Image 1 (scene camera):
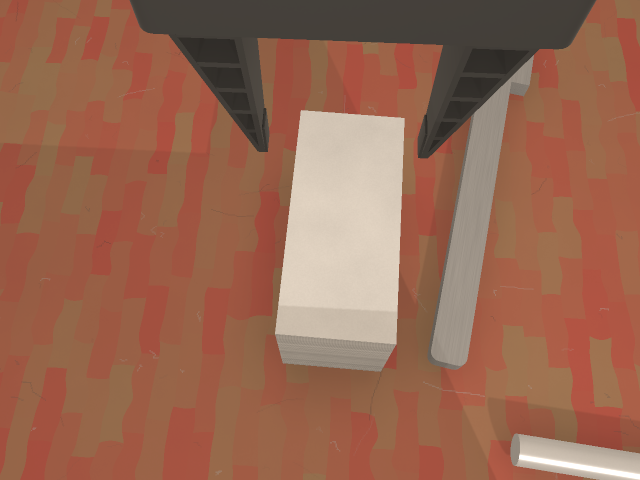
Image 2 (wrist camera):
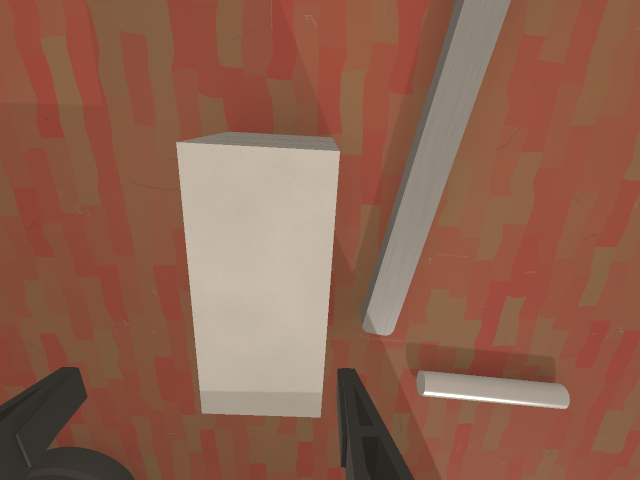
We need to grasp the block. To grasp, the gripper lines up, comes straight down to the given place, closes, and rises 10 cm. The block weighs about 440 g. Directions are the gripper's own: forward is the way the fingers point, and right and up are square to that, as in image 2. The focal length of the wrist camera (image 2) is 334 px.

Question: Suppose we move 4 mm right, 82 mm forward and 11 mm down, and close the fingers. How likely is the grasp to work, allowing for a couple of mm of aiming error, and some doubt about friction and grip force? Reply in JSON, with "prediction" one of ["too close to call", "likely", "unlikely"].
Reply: {"prediction": "likely"}

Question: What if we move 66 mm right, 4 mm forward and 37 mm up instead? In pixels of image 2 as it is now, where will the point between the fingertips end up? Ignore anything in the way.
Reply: (492, 241)
